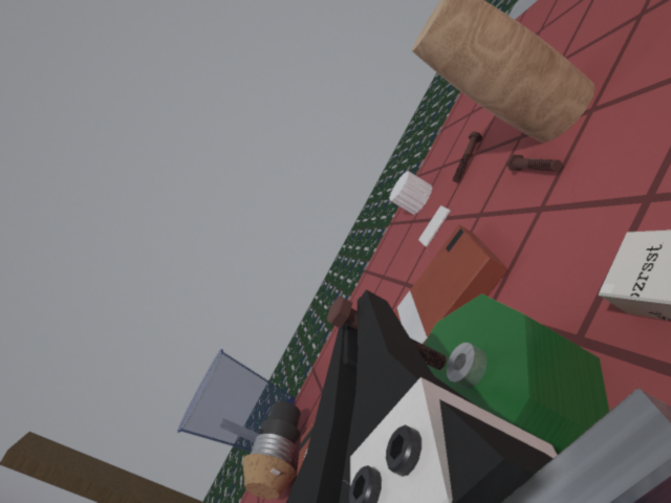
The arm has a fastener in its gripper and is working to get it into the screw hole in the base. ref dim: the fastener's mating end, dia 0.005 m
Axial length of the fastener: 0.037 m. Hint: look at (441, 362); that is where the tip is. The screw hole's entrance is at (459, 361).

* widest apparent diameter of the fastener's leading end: 16 px
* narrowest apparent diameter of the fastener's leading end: 9 px
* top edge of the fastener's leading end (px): (445, 355)
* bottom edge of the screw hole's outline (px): (455, 370)
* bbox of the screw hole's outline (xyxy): [453, 353, 466, 370]
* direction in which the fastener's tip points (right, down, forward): [0.86, 0.46, 0.22]
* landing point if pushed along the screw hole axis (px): (445, 364)
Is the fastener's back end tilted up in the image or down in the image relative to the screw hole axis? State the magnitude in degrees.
down, 1.2°
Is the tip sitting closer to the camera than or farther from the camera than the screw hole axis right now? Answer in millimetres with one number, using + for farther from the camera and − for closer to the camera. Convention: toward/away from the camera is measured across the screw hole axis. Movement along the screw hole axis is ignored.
6
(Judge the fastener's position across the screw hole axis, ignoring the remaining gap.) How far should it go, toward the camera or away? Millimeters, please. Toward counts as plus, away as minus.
+6 mm
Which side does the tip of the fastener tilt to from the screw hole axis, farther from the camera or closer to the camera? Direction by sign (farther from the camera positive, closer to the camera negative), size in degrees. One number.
2.0
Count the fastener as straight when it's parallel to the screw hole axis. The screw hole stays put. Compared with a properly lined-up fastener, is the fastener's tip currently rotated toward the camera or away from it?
The tip is rotated 2.0° away from the camera.
